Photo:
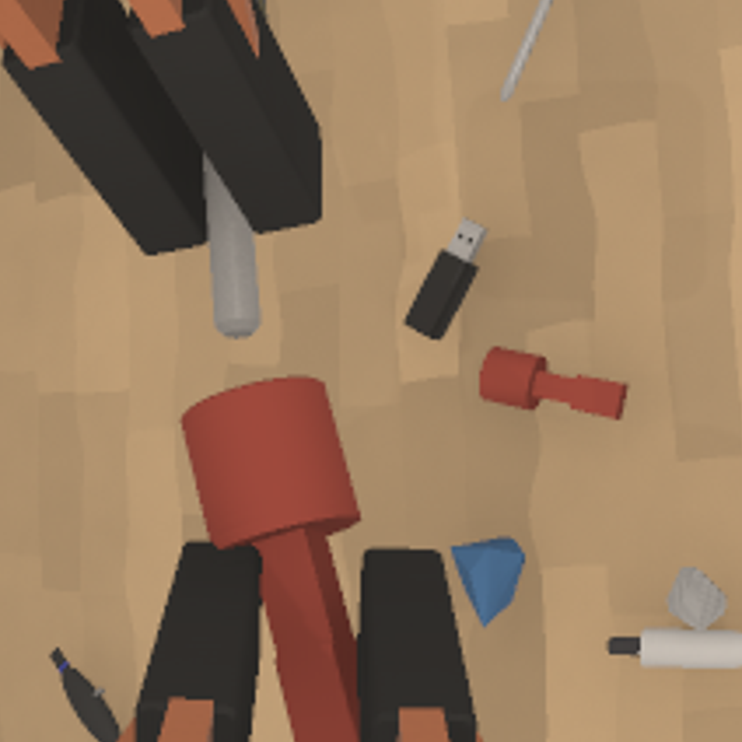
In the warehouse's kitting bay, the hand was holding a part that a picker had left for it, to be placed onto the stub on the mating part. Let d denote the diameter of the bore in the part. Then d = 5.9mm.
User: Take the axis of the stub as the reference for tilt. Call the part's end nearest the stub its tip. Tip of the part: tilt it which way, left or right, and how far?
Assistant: 9° to the right
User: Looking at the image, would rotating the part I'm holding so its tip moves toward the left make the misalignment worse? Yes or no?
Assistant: Yes
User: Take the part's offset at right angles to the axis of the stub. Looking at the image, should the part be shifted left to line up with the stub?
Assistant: Yes
